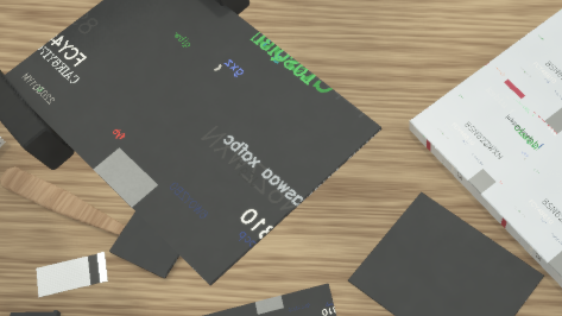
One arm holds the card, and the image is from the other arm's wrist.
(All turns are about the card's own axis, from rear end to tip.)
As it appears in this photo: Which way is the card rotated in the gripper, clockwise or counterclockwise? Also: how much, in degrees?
5 degrees clockwise
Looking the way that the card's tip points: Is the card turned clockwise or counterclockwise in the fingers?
counterclockwise
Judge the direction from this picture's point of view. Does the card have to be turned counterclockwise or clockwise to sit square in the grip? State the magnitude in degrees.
5 degrees counterclockwise
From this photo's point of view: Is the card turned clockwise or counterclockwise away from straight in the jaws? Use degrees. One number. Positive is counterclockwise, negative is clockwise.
-5
